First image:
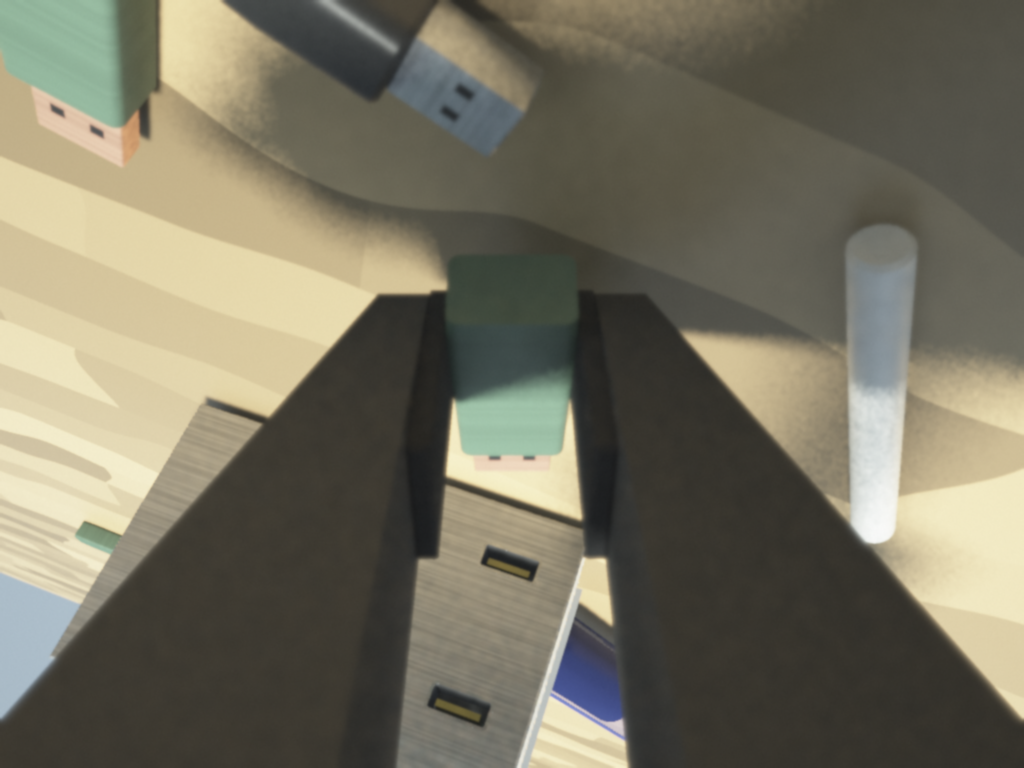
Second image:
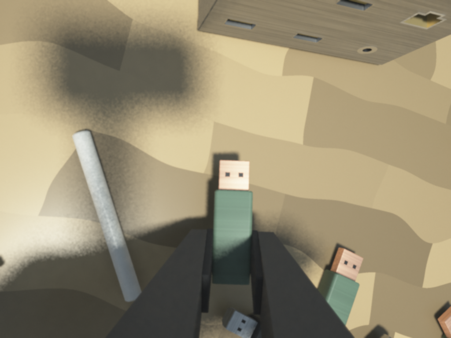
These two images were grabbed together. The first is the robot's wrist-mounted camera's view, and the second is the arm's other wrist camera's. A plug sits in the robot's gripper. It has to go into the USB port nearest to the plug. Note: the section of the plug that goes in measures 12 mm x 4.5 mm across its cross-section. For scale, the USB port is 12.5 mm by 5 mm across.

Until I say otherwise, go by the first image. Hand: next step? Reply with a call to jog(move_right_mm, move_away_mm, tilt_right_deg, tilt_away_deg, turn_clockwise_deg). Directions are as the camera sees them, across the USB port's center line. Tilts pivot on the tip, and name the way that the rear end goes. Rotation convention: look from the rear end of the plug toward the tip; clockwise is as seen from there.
jog(-0.1, 0.0, 0, 1, 19)
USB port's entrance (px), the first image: (509, 563)
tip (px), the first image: (511, 459)
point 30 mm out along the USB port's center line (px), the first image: (510, 516)
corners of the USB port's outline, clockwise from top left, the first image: (487, 543), (540, 561), (532, 582), (479, 564)
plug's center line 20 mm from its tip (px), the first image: (511, 402)
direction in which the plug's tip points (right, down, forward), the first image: [0.00, 0.47, 0.88]
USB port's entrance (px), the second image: (240, 24)
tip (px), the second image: (234, 161)
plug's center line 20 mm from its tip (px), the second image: (232, 210)
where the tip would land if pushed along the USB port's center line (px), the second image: (240, 24)
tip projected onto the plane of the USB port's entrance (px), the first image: (510, 563)
